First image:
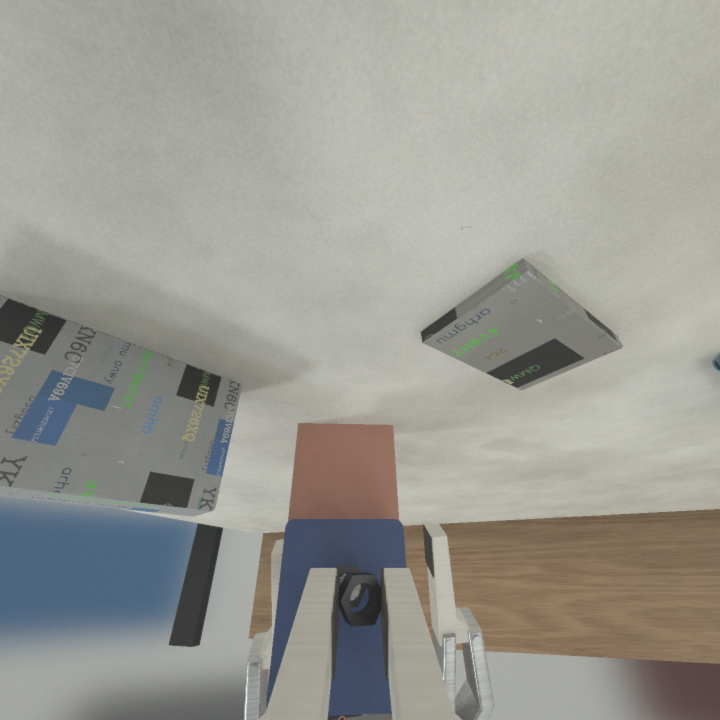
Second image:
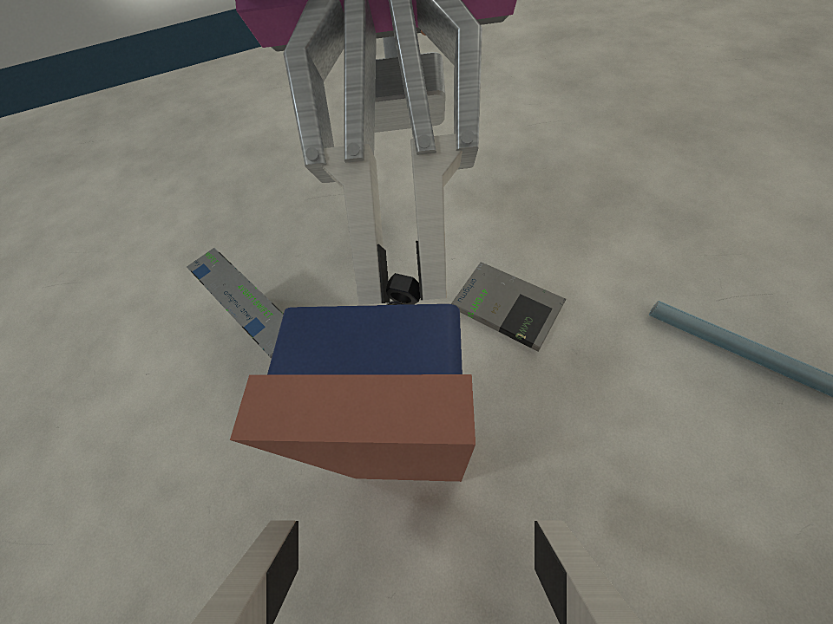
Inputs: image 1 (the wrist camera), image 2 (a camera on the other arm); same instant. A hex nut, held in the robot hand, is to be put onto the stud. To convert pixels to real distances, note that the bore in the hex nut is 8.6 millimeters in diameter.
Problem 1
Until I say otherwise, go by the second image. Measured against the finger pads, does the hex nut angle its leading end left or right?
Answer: Left
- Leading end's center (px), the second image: (400, 297)
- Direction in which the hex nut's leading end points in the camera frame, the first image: [-0.35, 0.41, 0.84]

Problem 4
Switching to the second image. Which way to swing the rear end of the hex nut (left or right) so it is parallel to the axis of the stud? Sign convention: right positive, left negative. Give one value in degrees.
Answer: -15

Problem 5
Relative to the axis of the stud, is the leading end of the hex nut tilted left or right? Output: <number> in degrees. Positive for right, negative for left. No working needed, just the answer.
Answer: -15
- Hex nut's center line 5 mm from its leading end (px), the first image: (361, 598)
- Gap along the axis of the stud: 2.2 mm
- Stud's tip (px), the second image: (395, 305)

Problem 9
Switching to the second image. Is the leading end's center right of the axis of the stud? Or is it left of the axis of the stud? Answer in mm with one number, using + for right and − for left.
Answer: 1.8

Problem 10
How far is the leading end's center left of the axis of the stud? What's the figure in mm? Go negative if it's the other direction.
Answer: -1.8
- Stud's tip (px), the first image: (349, 586)
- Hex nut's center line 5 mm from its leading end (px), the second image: (404, 286)
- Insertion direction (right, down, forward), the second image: [-0.03, 0.86, -0.51]

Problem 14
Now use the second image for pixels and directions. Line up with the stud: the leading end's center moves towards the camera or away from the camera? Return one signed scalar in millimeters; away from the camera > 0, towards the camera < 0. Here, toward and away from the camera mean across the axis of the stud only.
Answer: 2.7

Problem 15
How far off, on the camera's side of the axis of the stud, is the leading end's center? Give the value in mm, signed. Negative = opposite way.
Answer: 2.7
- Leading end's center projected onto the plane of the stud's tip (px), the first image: (355, 595)

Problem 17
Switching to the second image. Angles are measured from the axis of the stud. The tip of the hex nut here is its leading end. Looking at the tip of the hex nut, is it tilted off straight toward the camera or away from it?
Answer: Away

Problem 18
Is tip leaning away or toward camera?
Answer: away
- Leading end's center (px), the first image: (356, 595)
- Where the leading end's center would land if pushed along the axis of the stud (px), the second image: (400, 302)
